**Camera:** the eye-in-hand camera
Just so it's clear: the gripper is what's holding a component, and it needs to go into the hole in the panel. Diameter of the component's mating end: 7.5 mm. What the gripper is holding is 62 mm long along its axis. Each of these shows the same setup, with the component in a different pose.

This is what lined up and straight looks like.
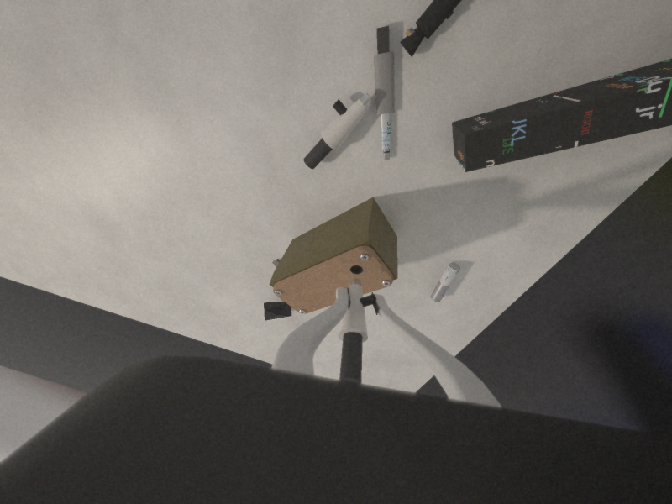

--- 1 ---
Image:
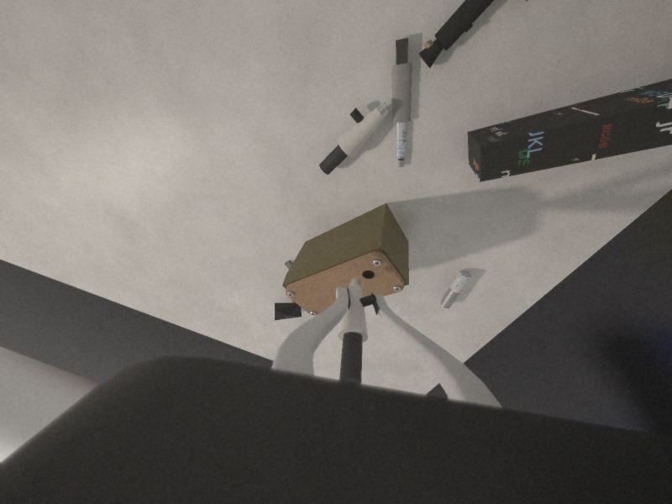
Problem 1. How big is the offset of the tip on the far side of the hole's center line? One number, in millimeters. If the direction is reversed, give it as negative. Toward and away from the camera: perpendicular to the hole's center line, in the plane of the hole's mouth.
-5
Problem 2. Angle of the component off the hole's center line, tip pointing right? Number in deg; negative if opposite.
-2.4
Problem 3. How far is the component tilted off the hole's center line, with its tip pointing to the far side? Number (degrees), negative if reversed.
-0.3

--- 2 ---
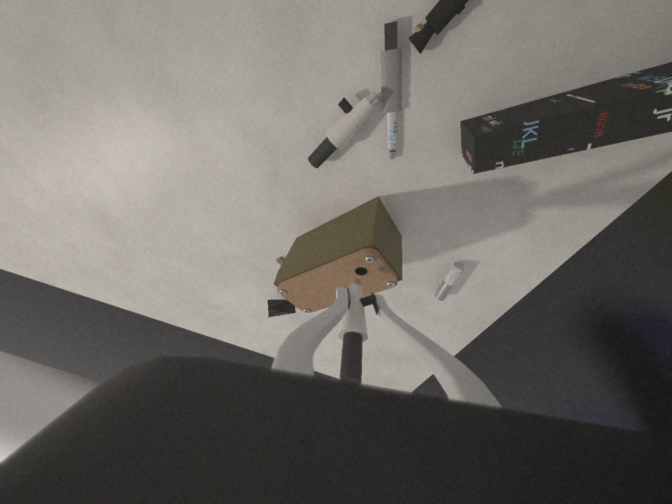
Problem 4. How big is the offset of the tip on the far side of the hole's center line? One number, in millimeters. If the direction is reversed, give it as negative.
-1
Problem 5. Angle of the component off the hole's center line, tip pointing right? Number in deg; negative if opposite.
-0.6
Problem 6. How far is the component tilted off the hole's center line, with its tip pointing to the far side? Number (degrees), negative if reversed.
2.1

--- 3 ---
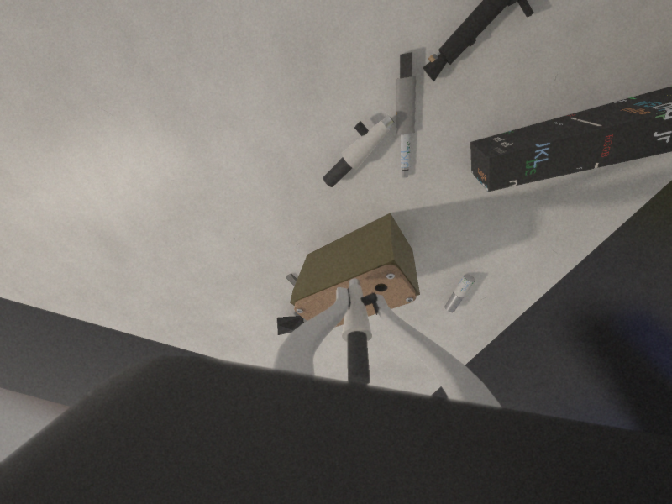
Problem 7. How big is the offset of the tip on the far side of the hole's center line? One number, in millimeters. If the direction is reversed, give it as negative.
-12
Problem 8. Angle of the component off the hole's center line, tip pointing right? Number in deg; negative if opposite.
-2.4
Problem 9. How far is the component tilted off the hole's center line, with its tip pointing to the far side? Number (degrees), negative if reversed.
0.6

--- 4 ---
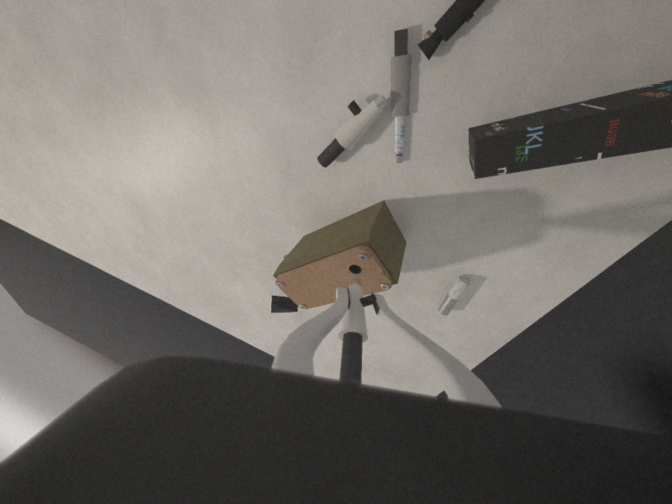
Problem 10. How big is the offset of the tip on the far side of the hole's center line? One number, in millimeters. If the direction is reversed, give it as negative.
1
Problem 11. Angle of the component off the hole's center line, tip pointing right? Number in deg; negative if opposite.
-8.5
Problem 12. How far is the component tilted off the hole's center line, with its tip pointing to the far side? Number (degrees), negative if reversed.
-0.4

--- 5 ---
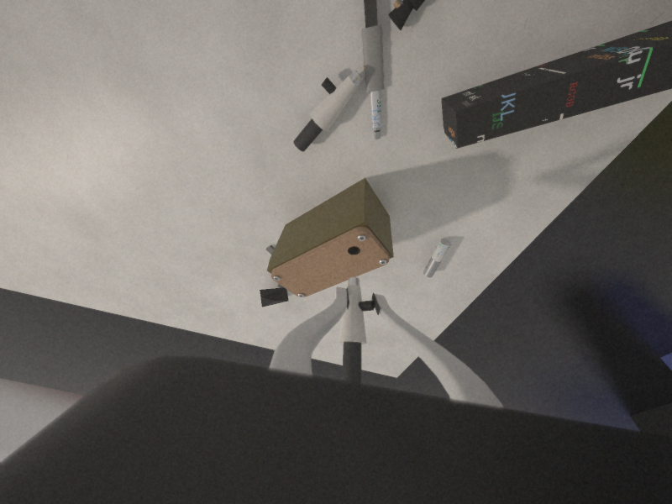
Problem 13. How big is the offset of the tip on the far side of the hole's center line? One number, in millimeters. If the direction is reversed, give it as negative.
2
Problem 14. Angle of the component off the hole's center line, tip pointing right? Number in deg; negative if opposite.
3.2
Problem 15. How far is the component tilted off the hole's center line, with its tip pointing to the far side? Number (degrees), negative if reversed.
-17.9

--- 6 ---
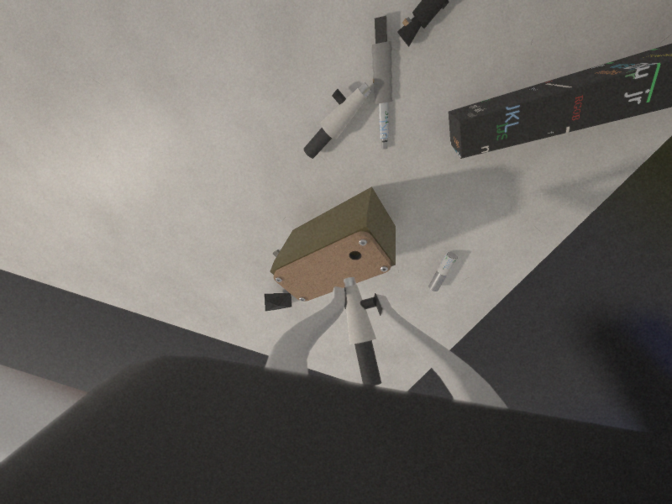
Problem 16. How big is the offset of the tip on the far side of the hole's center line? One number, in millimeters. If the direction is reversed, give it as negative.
0
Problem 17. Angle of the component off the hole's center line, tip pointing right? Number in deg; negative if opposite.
-16.6
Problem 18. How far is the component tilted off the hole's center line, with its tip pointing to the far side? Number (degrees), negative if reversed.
-29.8

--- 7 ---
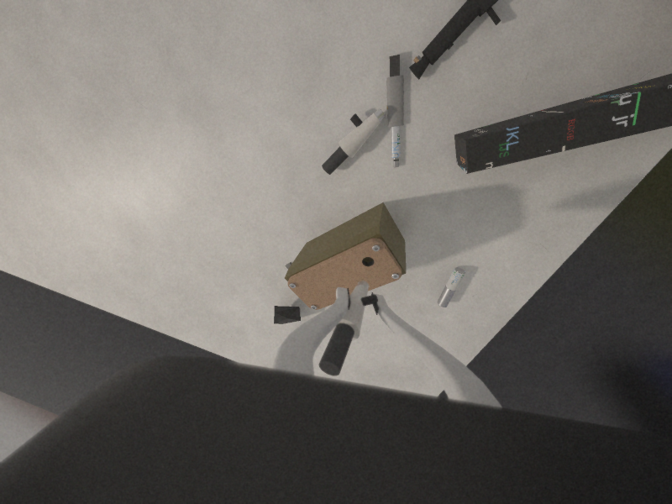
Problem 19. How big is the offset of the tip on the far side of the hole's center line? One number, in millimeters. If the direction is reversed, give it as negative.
-1
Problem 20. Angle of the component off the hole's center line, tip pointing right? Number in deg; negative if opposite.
12.3
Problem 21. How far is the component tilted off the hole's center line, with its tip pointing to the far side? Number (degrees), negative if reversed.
2.7
